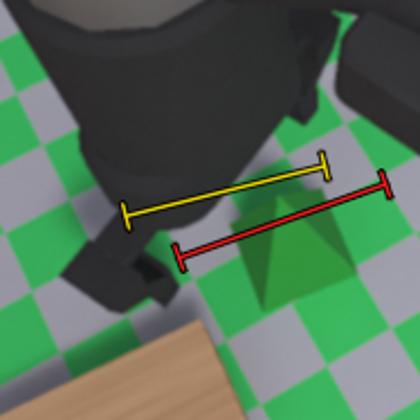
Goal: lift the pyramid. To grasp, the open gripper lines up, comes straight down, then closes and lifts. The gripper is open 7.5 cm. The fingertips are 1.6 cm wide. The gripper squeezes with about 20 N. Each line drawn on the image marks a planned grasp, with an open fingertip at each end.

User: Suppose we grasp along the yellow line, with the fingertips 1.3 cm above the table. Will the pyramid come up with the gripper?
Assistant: No
